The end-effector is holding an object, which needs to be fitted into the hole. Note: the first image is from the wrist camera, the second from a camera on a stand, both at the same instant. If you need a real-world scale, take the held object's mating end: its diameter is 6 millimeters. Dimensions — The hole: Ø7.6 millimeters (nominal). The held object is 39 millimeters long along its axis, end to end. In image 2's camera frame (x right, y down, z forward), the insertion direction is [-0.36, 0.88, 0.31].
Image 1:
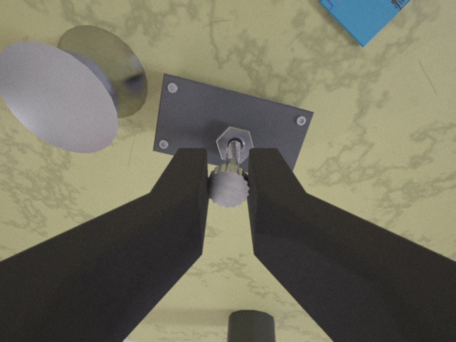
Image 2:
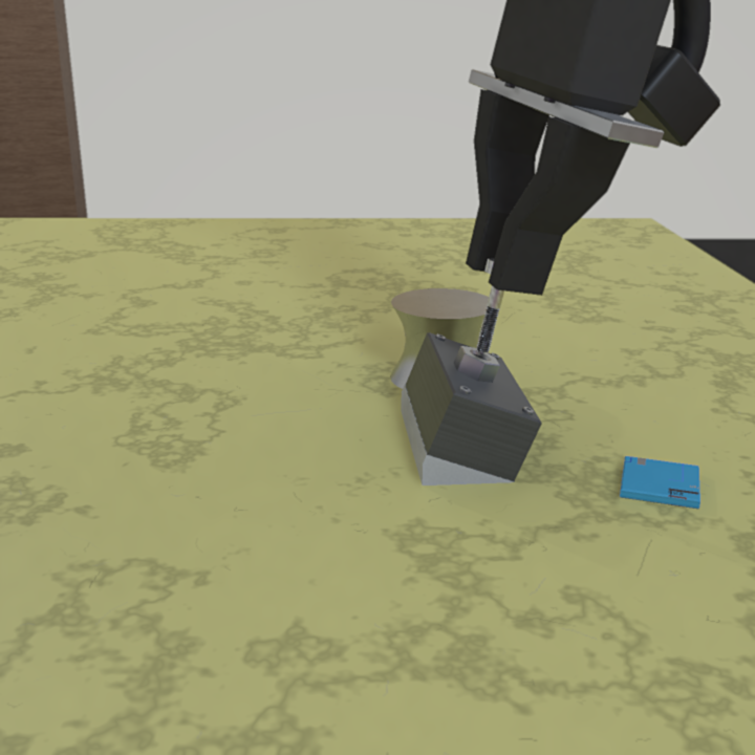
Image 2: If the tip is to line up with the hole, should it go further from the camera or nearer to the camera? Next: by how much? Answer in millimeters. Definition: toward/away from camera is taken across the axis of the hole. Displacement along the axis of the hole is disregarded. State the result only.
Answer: nearer, 0.2 mm
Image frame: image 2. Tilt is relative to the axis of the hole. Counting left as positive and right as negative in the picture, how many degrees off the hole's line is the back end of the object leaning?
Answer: 9°
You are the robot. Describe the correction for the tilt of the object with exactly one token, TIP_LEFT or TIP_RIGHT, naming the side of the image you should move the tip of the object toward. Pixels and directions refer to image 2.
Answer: TIP_LEFT
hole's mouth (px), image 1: (235, 145)
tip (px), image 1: (235, 146)
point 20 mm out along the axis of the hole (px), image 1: (236, 157)
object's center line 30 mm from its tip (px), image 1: (229, 176)
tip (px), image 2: (482, 351)
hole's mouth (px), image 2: (480, 355)
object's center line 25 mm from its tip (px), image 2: (496, 295)
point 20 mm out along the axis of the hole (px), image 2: (499, 313)
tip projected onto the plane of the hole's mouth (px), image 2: (480, 355)
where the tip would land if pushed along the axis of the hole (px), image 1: (234, 145)
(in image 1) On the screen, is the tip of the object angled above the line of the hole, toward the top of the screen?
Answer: Yes
